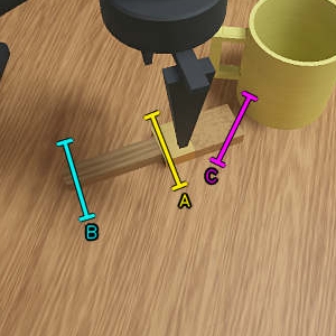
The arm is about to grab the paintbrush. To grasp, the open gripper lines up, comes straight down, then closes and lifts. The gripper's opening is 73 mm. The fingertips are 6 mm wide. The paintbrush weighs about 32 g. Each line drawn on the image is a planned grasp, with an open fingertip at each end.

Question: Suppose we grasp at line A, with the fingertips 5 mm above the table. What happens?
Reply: It's held firmly, and lifts cleanly.
